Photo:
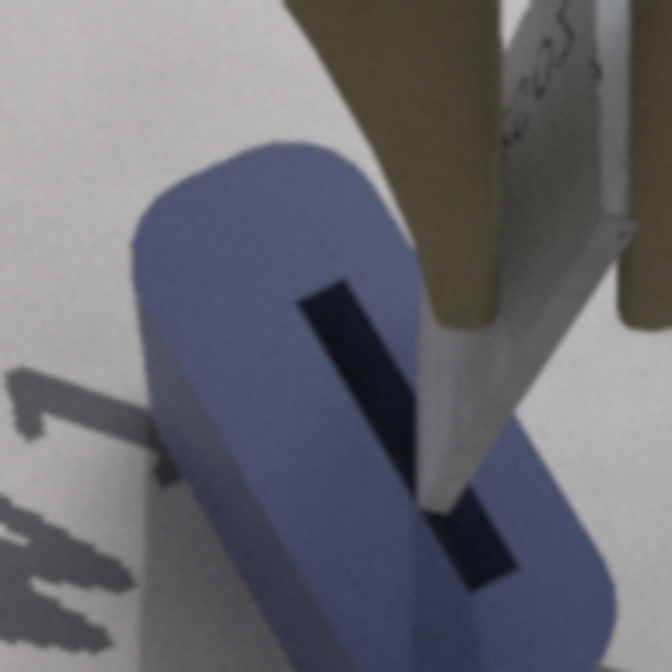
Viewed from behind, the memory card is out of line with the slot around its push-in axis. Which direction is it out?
Clockwise
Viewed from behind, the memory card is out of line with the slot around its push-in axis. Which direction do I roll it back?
Counterclockwise
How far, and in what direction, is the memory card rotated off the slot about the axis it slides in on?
31 degrees clockwise
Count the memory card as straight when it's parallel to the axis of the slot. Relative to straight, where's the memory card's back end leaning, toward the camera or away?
It's leaning away from the camera.
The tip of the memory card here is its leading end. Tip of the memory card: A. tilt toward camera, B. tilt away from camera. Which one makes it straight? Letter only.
B
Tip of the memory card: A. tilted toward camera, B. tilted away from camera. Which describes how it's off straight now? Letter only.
A
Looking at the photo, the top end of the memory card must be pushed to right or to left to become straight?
left
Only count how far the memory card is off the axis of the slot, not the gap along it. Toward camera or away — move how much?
2 mm toward the camera.
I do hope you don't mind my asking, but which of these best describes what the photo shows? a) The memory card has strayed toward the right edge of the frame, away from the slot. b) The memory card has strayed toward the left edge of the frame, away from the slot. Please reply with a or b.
a
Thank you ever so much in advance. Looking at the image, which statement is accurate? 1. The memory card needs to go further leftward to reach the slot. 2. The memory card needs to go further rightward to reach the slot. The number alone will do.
1
